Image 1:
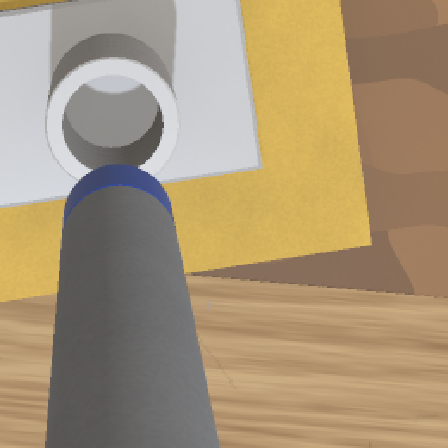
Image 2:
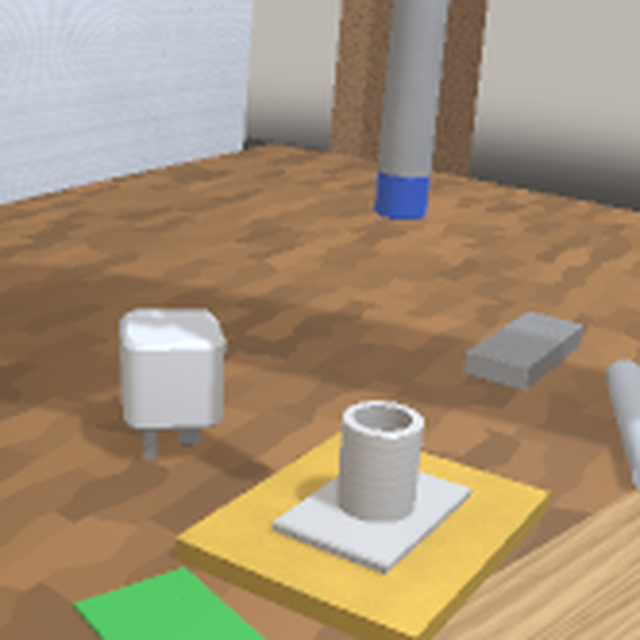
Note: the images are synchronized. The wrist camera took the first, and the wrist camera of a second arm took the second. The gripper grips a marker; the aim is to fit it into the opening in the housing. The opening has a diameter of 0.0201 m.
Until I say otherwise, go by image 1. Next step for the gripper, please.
It's lined up and straight, so slide it straight in.
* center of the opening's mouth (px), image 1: (112, 124)
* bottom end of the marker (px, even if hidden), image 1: (117, 215)
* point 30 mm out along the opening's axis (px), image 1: (114, 160)
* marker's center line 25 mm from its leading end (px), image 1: (121, 267)
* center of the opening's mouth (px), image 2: (383, 417)
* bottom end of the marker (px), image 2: (399, 214)
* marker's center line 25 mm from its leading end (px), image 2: (407, 135)
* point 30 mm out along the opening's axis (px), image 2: (391, 332)
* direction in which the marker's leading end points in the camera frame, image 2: [-0.10, 0.93, 0.34]
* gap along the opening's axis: 69 mm
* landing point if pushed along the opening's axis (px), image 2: (381, 417)
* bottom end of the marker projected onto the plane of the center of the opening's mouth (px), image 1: (112, 120)
